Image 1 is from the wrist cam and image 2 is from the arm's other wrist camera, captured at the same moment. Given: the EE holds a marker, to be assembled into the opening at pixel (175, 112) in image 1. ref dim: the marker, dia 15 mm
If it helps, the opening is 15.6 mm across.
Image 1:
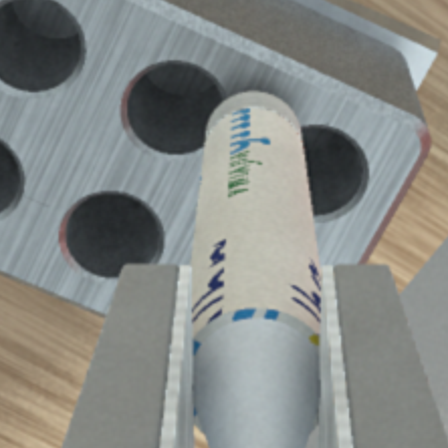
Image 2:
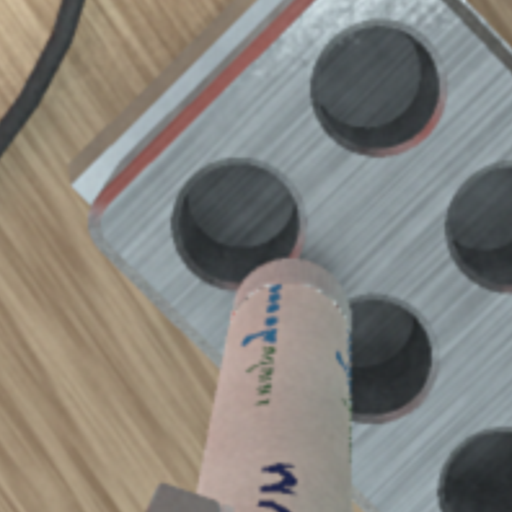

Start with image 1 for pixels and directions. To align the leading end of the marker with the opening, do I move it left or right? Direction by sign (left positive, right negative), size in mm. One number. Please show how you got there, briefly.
Leading end at (253, 136), opening at (175, 112)
Gap along the axis ≈ 3.2 mm
Pushed straight in, it lands at (253, 128)
Its miss has a component of 79.4 px right
Scale that way ≈ 6.29 px/mm
Offset = 79.4 / 6.29 = 12.6 mm
Final answer: +12.6

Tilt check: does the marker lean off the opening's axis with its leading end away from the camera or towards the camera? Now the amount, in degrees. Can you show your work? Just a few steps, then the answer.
If it were straight, the marker would be seen about 22° from end-on
It's seen about 15° from end-on
Its rear end leans 22 - 15 = 7° towards the camera, so its leading end points away from the camera
Final answer: Away, 7 degrees

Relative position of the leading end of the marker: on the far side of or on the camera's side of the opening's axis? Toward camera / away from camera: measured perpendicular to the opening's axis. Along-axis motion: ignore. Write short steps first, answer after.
Image 1: leading end at (253, 136), opening at (175, 112)
Image 2: leading end at (291, 312), opening at (373, 359)
Let g be the gap along the axis, d the offset away from image 1's camera, and s the offset to the right in image 1
s ≈ 12.6 mm
In image 1 it looks 1.9 mm out along the axis: 0.36 g + 0.93 d - 0.07 s = 1.9
In image 2 it looks -8.5 mm out along the axis: 0.23 g - 0.75 d - 0.62 s = -8.5
Solving: g = 3.0 mm, d = 1.8 mm
Final answer: Far side
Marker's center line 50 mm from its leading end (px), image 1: (254, 242)
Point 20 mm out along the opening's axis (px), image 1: (167, 160)
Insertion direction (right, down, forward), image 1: [0.00, -0.34, 0.94]
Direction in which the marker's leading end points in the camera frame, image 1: [-0.01, -0.23, 0.97]
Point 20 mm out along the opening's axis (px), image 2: (383, 397)
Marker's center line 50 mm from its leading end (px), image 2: (277, 463)
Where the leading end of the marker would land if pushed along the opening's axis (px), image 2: (290, 307)
